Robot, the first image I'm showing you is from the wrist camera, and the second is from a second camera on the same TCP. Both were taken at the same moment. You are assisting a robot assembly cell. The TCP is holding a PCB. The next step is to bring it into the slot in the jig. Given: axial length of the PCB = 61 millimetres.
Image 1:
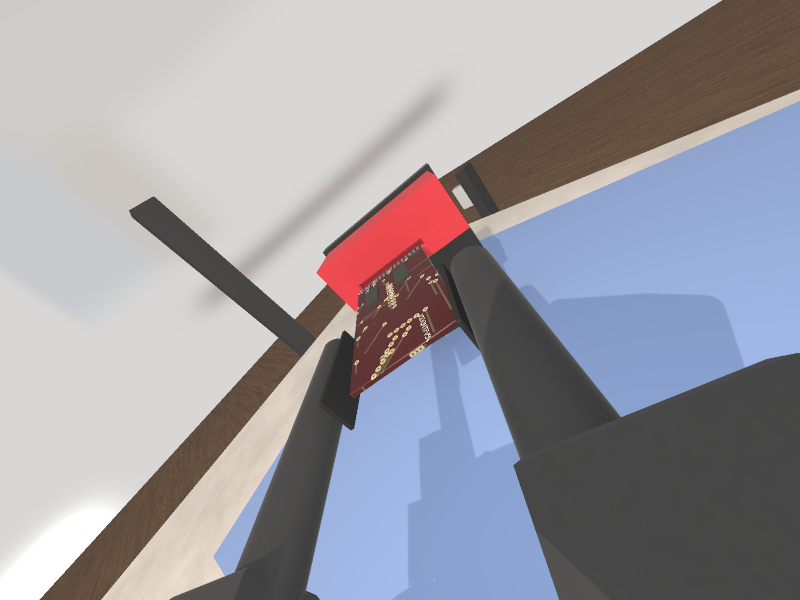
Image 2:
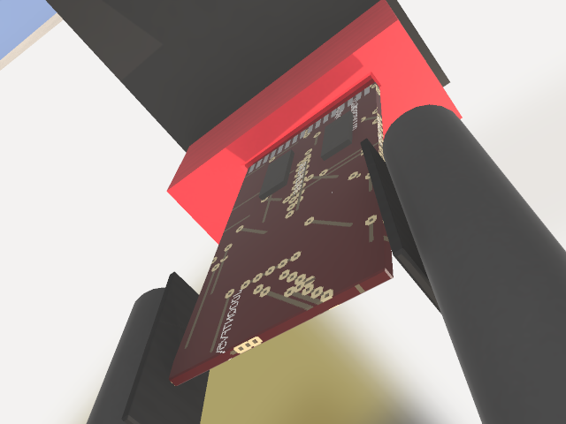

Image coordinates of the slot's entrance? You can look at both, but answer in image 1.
[391, 265]

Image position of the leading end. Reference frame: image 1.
[389, 270]

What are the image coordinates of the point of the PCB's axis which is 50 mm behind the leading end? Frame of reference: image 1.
[400, 332]

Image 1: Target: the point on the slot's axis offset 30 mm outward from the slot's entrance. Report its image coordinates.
[391, 296]

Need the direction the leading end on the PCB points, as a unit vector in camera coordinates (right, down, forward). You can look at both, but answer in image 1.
[-0.10, -0.43, 0.90]

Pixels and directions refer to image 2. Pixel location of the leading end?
[310, 129]

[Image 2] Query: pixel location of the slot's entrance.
[307, 127]

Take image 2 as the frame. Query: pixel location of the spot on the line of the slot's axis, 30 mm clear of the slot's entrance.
[304, 191]

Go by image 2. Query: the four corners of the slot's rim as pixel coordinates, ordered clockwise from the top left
[243, 166], [370, 75], [376, 85], [250, 174]

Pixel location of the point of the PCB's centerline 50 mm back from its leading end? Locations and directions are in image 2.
[280, 275]

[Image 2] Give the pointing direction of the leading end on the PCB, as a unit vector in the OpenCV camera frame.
[0.12, -0.52, 0.84]

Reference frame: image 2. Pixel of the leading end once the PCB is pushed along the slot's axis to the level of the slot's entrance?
[310, 124]

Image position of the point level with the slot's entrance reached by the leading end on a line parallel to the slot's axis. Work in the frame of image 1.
[389, 267]

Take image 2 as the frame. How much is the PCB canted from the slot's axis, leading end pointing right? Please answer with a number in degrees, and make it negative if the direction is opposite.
+4

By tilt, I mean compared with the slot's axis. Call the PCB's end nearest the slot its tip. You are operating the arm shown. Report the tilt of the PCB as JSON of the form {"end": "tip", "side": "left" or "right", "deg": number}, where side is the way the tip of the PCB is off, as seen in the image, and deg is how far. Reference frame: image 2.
{"end": "tip", "side": "right", "deg": 4}

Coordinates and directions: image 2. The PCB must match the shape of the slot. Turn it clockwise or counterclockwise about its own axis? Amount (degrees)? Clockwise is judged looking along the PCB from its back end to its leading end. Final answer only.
0 degrees

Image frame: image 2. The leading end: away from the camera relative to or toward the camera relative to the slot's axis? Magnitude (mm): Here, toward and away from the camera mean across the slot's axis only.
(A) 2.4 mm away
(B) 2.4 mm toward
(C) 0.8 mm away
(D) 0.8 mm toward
D

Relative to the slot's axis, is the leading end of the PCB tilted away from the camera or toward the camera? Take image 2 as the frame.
Toward

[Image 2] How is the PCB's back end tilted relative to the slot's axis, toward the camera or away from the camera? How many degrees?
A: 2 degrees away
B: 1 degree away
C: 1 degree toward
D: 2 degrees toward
A

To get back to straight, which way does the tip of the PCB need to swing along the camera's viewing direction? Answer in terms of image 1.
Toward the camera

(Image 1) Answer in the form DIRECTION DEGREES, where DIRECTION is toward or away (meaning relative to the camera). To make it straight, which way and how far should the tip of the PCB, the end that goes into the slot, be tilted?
toward 2

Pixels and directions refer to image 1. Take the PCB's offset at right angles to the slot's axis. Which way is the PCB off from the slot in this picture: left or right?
left

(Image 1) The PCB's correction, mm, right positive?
0.7 mm

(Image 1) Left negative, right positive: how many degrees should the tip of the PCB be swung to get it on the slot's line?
4°

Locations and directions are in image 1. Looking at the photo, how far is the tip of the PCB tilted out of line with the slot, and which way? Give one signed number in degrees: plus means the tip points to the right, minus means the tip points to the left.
-4°
